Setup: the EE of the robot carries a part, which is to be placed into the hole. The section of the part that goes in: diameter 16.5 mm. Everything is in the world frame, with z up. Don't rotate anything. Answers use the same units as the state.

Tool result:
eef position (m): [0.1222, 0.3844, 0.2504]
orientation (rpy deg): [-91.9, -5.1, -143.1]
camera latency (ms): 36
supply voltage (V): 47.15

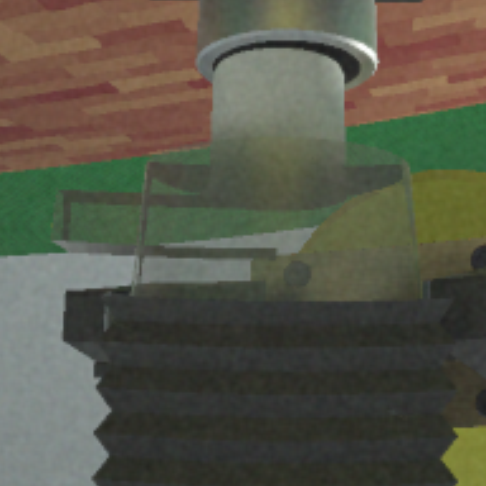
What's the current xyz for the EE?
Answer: [0.1222, 0.3844, 0.2504]
